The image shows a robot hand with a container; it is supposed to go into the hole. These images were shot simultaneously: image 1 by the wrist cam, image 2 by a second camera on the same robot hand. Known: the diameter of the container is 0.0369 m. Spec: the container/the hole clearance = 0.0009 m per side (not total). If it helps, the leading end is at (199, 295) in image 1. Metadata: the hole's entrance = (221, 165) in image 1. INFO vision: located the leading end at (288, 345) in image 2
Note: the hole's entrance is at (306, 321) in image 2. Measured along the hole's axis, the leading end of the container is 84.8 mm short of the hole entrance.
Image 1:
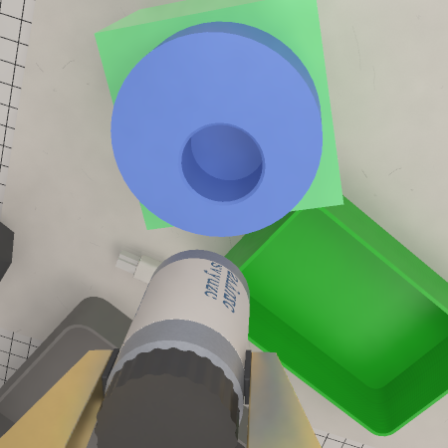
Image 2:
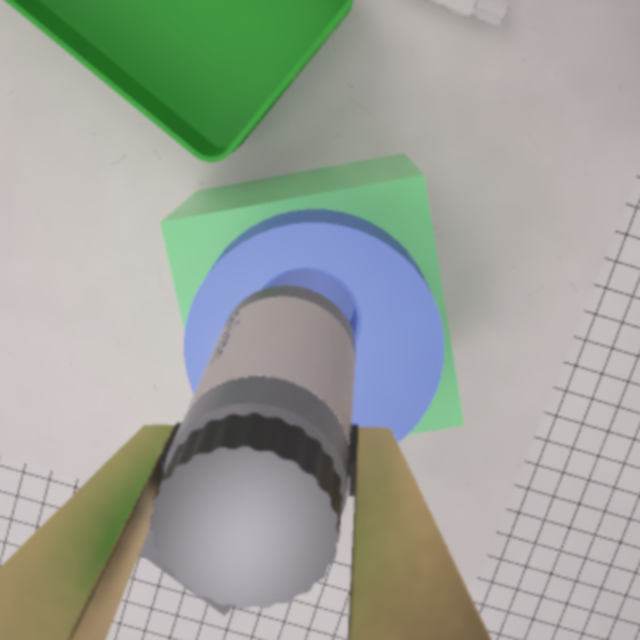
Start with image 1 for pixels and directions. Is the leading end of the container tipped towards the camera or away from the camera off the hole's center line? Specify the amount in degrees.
Away, 7.2 deg
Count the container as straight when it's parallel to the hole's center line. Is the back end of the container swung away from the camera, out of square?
No
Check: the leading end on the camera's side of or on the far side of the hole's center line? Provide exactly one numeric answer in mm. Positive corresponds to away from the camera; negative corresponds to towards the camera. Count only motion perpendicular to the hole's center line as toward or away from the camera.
17
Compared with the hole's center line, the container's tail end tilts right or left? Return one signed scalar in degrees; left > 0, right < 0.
-0.9
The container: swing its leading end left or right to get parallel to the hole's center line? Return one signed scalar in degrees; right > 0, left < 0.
0.9
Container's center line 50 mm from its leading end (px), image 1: (181, 370)
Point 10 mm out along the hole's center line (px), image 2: (305, 329)
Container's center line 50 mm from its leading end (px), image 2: (265, 443)
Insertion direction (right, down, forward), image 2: [0.02, -0.19, 0.98]
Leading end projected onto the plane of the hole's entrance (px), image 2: (300, 273)
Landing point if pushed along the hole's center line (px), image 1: (226, 201)
